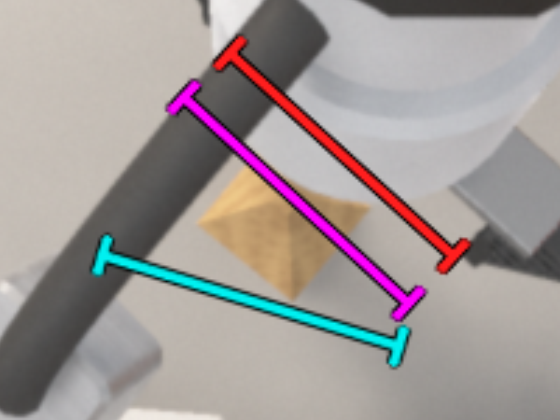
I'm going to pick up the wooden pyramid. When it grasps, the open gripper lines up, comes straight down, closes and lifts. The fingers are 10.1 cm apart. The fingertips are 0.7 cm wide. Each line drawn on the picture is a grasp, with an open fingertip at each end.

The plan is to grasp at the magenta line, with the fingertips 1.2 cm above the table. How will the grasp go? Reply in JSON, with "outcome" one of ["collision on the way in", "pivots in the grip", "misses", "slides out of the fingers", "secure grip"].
{"outcome": "slides out of the fingers"}
